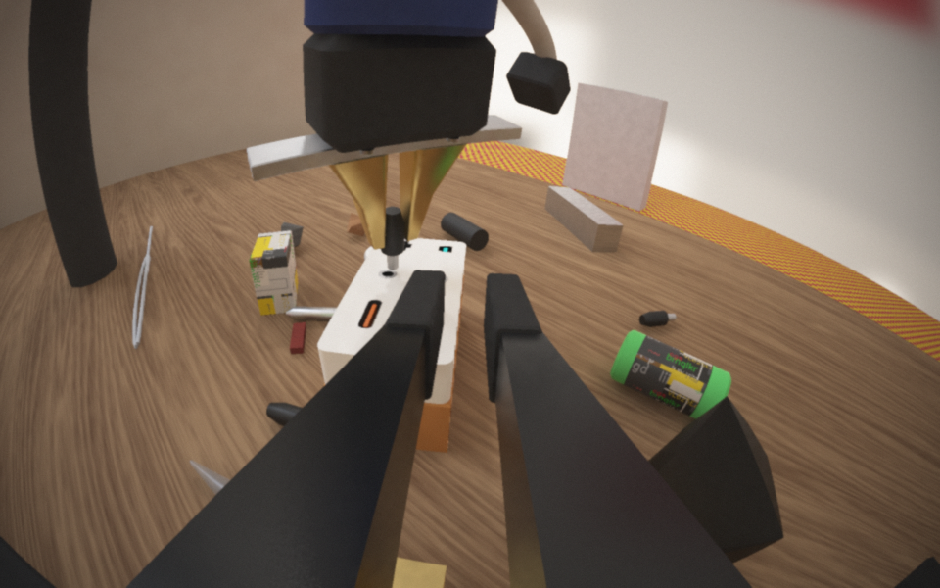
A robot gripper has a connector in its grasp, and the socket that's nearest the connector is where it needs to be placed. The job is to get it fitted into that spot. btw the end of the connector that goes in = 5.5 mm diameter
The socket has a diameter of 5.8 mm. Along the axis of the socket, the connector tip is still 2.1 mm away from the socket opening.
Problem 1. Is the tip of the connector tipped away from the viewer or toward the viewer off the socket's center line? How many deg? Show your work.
If it were straight, the connector would be seen about 62° from end-on
It's seen about 53° from end-on
Its upper end leans 62 - 53 = 9° toward the viewer, so its tip points away from the viewer
Answer: away, 9°

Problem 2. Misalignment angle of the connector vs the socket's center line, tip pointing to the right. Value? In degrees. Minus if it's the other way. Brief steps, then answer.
Tip at [392, 267]
30 mm back along its center line: [392, 213]
If it were straight, that would be at [392, 208]
The difference has a component of 0.3 px to the left
At about 2.25 px/mm, that's 0.3 / 2.25 = 0.1 mm
Its upper end leans asin(0.1 / 30) = 0° that way
Answer: 0

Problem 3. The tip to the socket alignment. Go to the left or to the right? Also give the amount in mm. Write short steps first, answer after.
Tip at [392, 267], socket at [387, 274]
Gap along the axis ≈ 2.1 mm
Pushed straight in, it lands at [392, 271]
Its miss has a component of 5.2 px to the right
Scale that way ≈ 2.07 px/mm
Offset = 5.2 / 2.07 = 2.5 mm
Answer: left, 2.5 mm

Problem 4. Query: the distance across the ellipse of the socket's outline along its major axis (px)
12 px

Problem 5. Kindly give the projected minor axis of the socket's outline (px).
6 px
